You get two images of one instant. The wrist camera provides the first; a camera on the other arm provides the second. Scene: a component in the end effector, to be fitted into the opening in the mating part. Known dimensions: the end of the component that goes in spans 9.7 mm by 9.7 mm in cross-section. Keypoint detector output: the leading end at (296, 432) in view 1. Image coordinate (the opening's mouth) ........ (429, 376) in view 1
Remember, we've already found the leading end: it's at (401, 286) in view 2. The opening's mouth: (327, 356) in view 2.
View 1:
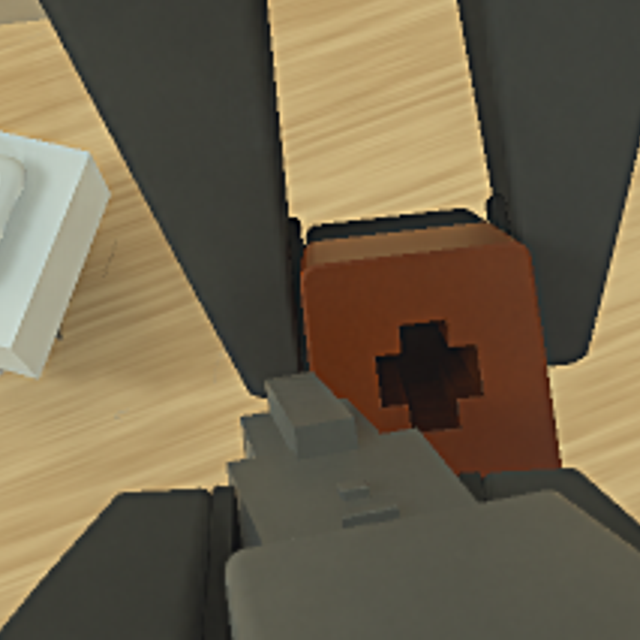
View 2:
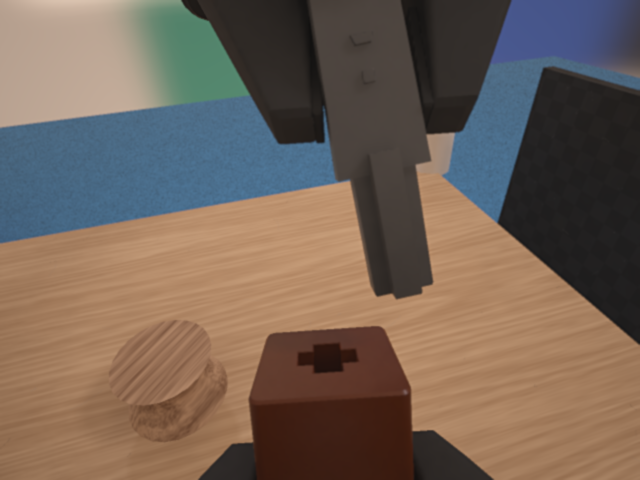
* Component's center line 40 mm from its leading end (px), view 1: (382, 576)
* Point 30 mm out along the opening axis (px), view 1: (469, 472)
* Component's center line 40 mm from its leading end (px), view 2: (356, 31)
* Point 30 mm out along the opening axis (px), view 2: (315, 181)
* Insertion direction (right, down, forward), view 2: [0.07, 0.98, 0.17]
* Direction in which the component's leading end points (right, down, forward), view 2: [0.21, 0.95, 0.23]
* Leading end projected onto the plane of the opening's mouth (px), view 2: (403, 349)
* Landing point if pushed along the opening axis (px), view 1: (298, 399)
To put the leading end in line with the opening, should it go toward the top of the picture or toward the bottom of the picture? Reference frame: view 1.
Up
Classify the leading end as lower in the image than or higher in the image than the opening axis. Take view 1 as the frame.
Lower
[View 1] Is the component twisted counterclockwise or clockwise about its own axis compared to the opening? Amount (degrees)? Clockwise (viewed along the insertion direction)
Counterclockwise, 1.5°
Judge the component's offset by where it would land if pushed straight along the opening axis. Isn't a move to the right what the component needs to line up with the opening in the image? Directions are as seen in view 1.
Yes
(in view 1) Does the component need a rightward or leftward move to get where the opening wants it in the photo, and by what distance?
Rightward, 13.1 mm
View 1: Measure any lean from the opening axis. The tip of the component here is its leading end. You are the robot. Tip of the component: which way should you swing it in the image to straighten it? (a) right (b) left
a
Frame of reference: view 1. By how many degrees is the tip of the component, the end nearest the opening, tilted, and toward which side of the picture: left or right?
8.0° to the left
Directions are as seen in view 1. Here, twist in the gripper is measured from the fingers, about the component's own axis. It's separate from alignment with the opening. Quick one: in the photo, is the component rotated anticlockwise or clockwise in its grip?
It's rotated anticlockwise in its grip.
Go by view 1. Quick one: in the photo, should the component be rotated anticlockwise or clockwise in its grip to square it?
It should be rotated clockwise in its grip.
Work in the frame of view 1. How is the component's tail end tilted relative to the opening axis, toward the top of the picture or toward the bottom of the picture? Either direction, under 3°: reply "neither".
Up
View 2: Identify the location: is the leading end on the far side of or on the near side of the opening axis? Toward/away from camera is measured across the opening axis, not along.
Far side
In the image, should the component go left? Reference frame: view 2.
Yes
